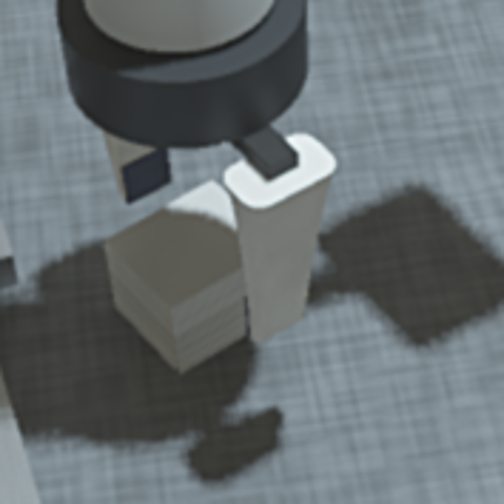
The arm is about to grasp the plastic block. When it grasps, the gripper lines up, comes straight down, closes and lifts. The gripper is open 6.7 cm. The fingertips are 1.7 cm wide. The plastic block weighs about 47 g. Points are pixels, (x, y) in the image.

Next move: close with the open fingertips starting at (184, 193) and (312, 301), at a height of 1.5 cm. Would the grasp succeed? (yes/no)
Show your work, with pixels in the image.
Way in: clear.
The fingers overlap it by 1.8 cm from their tips.
Width at the pads: 3.7 cm
Once gripped, the pads press on it head-on.
Weight: about 47 g
Center of mass: (196, 276), 1.9 cm horizontally from the middle of where it's gripped
The pads can hold that.
Answer: yes
